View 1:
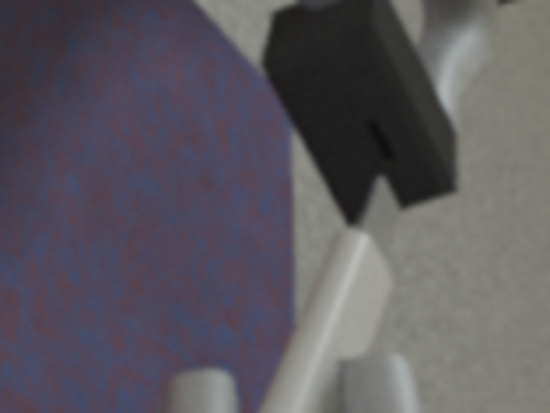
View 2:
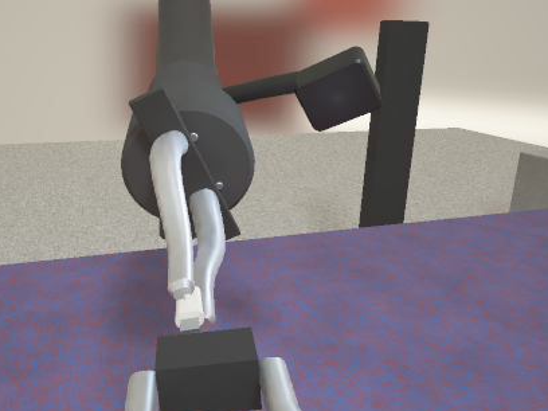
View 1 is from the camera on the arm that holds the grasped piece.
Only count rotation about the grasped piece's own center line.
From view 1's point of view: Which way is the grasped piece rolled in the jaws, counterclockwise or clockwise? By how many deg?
21° counterclockwise
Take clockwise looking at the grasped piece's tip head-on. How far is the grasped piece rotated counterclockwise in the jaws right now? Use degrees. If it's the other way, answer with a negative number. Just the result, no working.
-21
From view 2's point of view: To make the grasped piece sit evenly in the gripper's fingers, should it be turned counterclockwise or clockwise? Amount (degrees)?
21° counterclockwise
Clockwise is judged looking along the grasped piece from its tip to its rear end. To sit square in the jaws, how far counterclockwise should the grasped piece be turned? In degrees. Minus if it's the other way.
21
